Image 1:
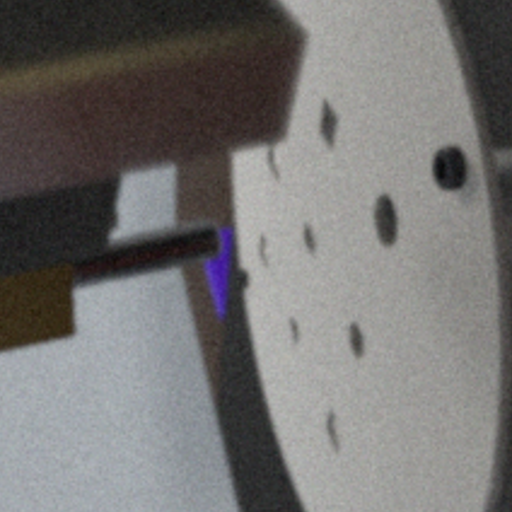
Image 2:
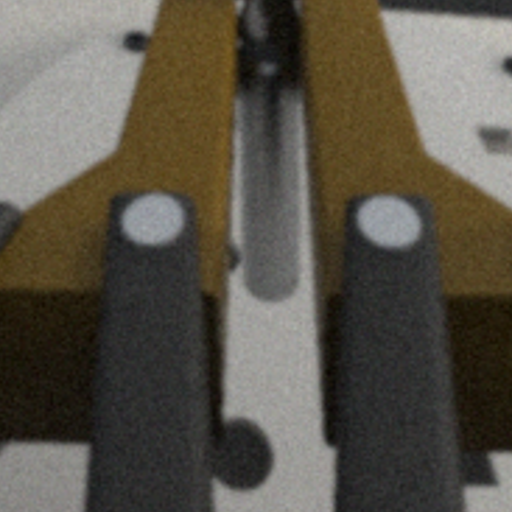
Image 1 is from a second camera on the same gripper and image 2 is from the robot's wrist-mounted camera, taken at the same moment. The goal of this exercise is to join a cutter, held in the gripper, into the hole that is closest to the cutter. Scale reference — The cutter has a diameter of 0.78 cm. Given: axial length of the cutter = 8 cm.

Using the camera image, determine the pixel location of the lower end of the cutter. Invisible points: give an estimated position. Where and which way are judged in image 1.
[215, 238]
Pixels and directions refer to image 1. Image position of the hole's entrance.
[385, 220]
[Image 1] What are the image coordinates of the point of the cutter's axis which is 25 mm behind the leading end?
[85, 265]
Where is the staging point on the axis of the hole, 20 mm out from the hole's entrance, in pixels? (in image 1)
[275, 233]
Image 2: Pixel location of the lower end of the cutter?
[271, 279]
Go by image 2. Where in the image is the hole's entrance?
[238, 452]
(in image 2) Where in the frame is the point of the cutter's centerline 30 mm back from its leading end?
[268, 88]
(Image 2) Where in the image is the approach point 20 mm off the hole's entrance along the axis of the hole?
[259, 341]
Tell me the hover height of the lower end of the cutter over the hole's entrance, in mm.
31 mm
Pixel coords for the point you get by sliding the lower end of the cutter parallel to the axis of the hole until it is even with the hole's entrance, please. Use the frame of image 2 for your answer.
[237, 457]
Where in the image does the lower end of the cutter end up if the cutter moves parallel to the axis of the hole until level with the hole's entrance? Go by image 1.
[387, 219]
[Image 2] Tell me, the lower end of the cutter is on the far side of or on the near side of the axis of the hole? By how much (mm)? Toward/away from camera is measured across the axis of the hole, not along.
near side, 1 mm
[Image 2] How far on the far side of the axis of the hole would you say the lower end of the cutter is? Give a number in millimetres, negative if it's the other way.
-1
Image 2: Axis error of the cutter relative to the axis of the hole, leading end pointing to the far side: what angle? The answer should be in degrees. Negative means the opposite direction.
4
